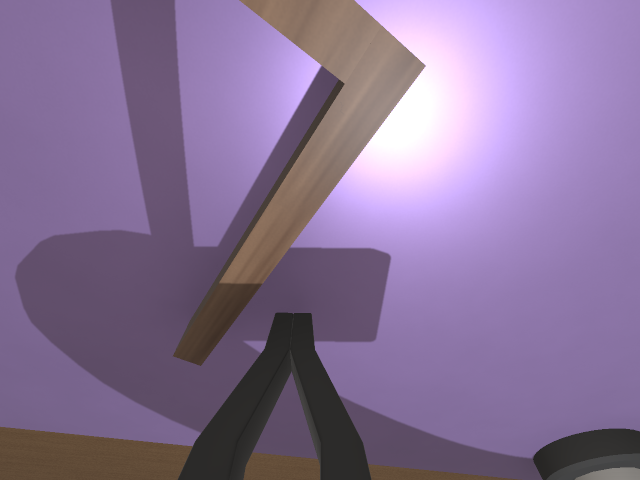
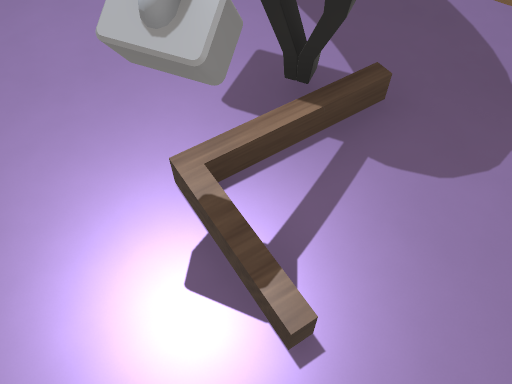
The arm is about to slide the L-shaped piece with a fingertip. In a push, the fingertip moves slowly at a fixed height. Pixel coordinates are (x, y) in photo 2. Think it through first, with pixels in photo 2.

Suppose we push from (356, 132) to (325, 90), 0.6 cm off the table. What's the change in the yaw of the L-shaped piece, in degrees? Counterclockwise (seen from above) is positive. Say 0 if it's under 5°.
Center of mass: (272, 168)
Looking along the push, its line passes 6.3 cm right of the center of mass.
Pushing on the right turns it counterclockwise.
Answer: 18
